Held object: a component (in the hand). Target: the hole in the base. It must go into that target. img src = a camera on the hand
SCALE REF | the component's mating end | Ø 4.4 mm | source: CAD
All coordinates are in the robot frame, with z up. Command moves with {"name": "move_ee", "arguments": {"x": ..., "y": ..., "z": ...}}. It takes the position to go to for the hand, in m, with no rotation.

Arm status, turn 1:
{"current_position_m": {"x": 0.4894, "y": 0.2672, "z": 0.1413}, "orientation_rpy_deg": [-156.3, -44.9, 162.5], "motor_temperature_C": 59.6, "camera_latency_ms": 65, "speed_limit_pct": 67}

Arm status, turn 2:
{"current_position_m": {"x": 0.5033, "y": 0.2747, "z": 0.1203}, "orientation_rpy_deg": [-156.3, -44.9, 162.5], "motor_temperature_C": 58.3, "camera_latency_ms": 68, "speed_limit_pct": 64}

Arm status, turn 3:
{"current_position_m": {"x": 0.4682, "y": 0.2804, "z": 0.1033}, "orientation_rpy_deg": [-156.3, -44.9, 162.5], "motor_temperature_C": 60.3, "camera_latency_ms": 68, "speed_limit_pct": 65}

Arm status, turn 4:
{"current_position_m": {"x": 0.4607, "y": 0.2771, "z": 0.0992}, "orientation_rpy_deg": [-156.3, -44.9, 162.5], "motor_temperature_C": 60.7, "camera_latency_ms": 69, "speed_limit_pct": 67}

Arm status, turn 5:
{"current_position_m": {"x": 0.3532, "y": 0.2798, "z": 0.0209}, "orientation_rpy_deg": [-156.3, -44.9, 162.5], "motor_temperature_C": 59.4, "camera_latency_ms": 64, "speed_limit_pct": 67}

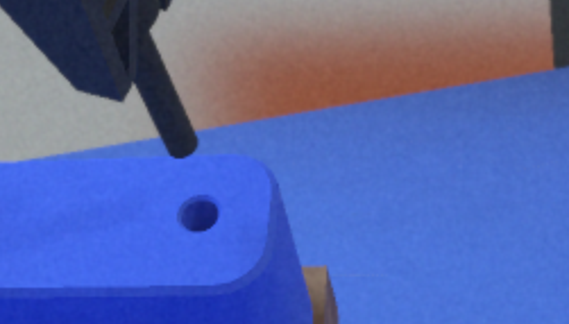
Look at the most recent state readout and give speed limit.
67%
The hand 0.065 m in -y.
{"name": "move_ee", "arguments": {"x": 0.3532, "y": 0.2148, "z": 0.0209}}
